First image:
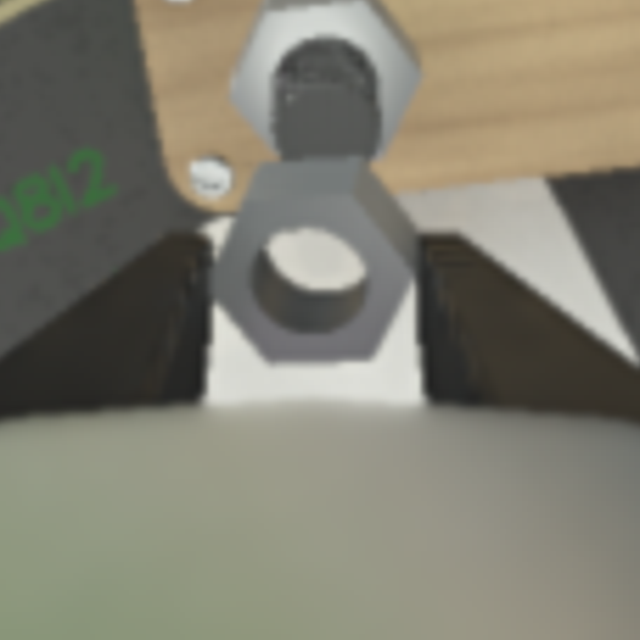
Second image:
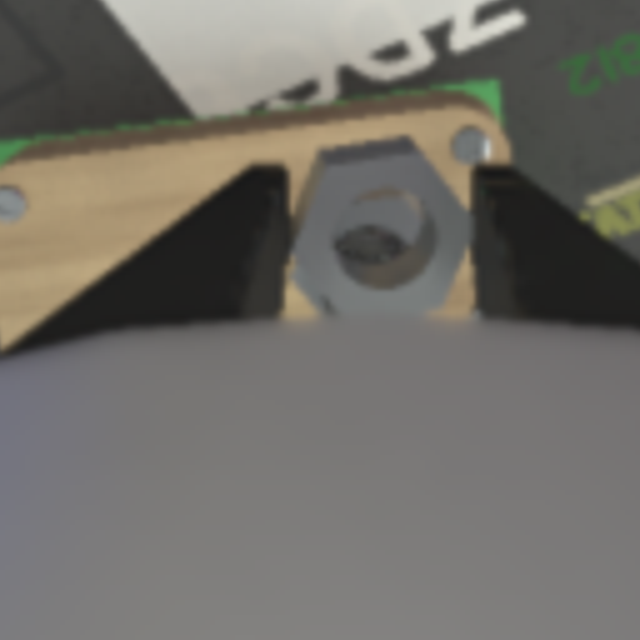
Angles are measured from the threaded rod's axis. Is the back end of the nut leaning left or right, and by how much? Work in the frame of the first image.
Left, 8°

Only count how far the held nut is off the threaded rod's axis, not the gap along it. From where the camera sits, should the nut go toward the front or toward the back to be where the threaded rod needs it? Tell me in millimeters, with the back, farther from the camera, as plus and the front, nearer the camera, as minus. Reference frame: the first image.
-11.6 mm

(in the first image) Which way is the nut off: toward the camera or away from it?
Away from the camera, 11.6 mm.

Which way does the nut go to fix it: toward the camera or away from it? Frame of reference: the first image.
Toward the camera, 11.6 mm.
